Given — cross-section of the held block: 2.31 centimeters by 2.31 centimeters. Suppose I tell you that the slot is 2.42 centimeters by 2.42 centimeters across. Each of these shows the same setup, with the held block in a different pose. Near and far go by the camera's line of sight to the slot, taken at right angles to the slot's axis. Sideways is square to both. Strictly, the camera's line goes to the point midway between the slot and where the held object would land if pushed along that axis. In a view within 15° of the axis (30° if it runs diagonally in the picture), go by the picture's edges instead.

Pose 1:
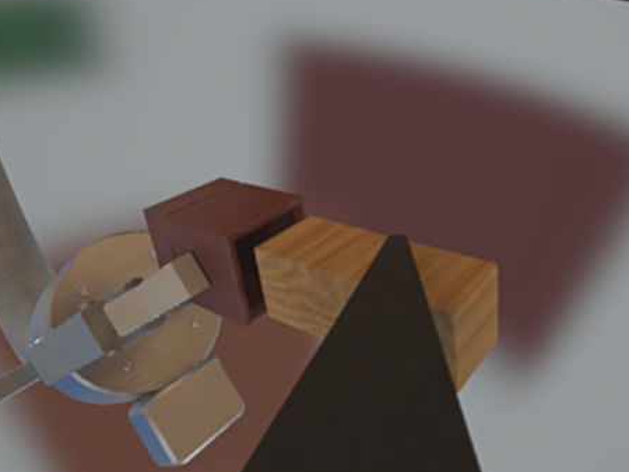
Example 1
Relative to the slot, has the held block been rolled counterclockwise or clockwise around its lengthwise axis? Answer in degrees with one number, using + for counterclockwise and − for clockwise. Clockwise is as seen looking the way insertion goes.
0
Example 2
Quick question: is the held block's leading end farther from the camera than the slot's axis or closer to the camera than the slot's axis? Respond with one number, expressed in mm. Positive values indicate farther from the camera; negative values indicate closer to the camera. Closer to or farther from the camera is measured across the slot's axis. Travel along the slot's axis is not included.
0.0
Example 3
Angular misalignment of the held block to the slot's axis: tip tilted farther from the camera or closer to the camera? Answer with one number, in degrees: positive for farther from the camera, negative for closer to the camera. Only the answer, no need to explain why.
0
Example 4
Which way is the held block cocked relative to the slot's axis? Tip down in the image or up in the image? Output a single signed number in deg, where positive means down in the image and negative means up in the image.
0
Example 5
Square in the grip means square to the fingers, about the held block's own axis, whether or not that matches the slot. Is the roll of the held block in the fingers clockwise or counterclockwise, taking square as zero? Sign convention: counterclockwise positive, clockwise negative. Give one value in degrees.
0

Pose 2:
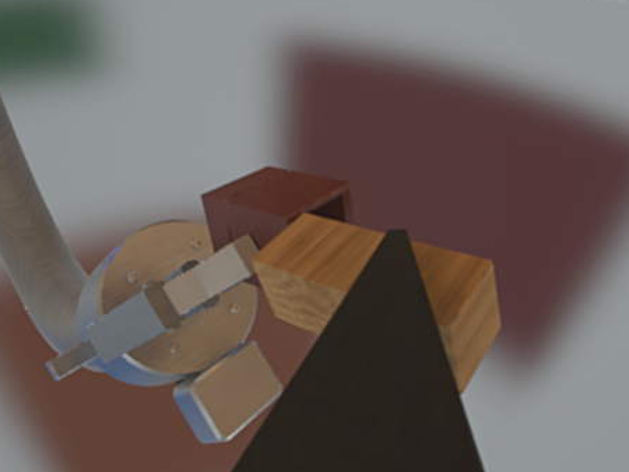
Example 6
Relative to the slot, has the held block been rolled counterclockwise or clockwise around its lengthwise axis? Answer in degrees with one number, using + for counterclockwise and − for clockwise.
+12
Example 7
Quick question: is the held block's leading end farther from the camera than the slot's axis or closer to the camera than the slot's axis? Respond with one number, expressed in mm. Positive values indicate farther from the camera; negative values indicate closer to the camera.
-14.7
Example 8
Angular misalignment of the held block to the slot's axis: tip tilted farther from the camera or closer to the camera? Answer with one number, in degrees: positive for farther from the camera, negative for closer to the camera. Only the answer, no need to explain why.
0
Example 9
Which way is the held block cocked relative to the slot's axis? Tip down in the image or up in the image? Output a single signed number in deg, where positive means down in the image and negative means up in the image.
0
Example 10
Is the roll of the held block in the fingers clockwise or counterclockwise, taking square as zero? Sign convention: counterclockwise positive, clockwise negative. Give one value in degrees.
+12

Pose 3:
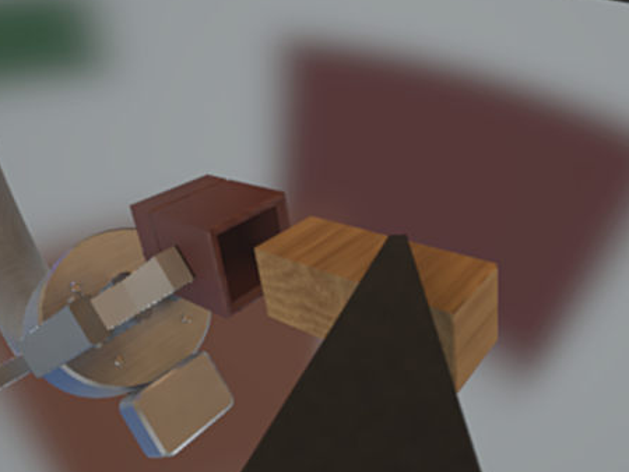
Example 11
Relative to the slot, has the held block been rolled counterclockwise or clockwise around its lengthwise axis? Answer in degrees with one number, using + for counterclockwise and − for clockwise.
0
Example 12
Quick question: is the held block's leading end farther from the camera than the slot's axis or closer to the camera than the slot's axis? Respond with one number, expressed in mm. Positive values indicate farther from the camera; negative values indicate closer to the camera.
0.0
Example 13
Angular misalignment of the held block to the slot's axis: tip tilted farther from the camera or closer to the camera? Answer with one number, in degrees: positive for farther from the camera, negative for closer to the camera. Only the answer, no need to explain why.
0
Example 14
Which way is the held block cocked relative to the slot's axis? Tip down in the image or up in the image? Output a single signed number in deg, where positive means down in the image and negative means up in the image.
0
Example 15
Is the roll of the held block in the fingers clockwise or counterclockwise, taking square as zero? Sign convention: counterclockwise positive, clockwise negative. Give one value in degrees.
0

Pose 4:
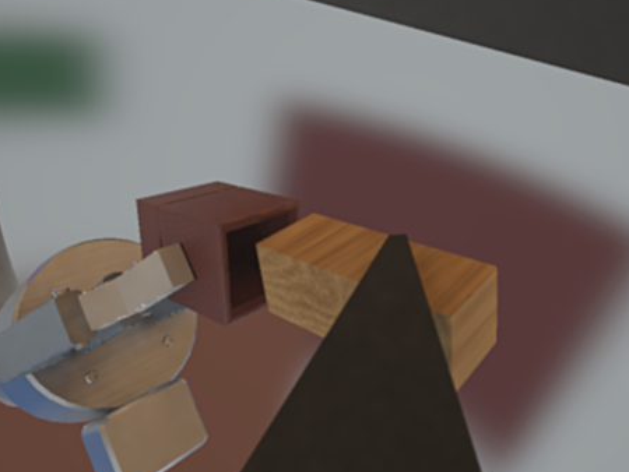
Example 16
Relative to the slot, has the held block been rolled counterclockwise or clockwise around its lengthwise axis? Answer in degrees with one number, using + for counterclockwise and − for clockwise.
+9
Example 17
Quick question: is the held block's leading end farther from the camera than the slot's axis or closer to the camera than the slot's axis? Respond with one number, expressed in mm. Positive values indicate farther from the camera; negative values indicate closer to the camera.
+4.6
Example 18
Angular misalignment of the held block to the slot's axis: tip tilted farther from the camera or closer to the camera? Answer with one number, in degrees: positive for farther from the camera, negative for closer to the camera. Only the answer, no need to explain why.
+1
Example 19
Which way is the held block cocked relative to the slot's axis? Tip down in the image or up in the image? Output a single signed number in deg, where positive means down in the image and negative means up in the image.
-2
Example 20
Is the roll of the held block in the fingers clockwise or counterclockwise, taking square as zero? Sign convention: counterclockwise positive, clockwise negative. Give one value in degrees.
0

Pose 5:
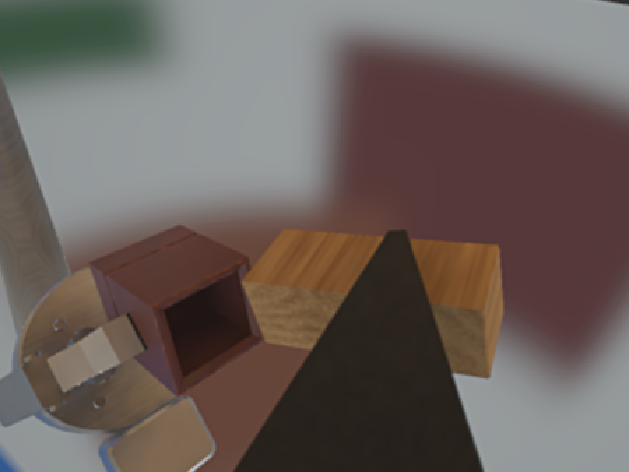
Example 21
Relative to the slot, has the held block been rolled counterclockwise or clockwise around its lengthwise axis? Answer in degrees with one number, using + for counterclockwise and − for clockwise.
+10
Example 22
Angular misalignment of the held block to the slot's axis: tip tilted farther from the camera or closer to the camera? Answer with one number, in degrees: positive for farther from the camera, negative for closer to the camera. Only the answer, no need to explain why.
-12
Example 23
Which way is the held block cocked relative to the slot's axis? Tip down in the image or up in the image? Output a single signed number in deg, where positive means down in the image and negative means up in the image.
+17
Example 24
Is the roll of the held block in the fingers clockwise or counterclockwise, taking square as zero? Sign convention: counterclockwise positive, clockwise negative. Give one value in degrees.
+10

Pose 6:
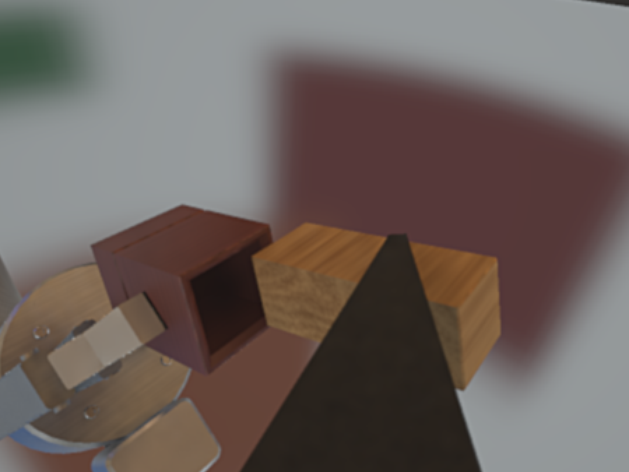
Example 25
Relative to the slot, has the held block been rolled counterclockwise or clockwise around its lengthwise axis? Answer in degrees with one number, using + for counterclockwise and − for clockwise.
0
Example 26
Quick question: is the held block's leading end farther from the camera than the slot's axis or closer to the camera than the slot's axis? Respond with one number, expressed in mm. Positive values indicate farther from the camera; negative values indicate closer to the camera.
+13.7
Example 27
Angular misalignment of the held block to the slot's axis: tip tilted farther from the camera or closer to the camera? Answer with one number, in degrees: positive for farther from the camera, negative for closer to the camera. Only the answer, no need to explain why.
-1
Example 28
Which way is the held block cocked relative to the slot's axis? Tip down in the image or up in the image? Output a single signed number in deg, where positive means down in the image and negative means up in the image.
+1
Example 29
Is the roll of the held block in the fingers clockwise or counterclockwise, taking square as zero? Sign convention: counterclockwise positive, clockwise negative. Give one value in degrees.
0

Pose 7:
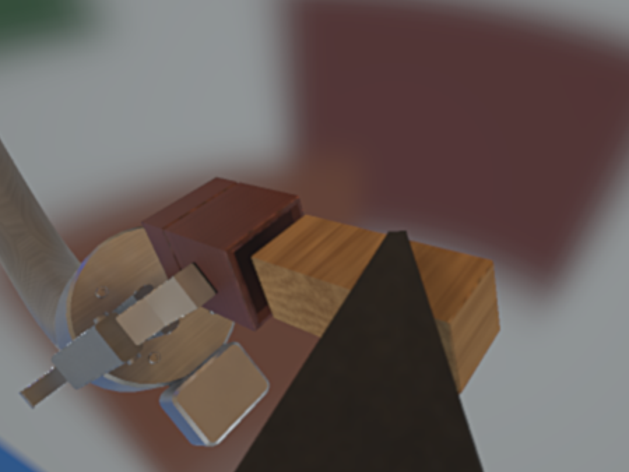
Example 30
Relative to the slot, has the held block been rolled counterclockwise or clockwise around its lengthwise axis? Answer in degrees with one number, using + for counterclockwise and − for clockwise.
0
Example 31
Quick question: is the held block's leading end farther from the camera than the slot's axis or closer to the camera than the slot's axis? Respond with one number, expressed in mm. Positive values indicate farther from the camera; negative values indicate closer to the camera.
-0.4
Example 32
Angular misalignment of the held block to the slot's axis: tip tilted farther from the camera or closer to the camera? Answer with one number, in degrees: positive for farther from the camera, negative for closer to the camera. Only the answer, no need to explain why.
0
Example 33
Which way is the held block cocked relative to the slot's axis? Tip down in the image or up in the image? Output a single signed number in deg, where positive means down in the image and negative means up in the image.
0
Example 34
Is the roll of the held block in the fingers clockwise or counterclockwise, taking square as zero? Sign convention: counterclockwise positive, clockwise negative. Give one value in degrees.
+8

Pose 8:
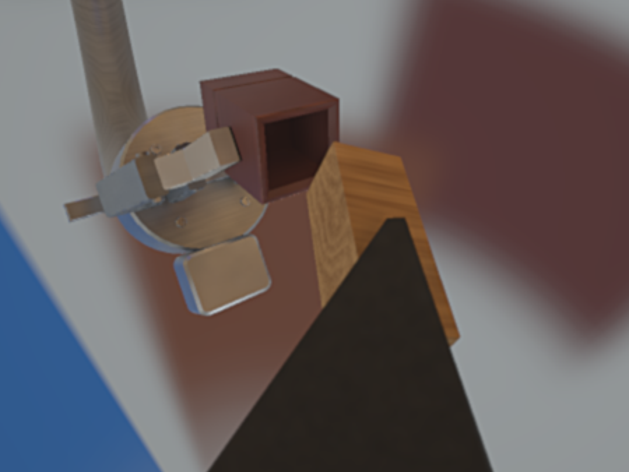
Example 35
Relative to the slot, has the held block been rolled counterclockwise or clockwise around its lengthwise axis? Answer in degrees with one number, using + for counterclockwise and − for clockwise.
-17
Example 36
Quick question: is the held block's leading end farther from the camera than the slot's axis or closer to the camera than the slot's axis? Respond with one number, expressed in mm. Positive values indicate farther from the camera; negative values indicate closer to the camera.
+7.1
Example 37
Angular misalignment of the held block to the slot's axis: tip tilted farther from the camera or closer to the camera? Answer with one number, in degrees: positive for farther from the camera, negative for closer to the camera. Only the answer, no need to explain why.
+9
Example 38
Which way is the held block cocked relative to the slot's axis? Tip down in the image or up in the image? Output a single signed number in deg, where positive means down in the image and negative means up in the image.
-30
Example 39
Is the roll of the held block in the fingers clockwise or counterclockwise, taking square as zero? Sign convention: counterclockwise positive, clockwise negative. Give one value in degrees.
-27
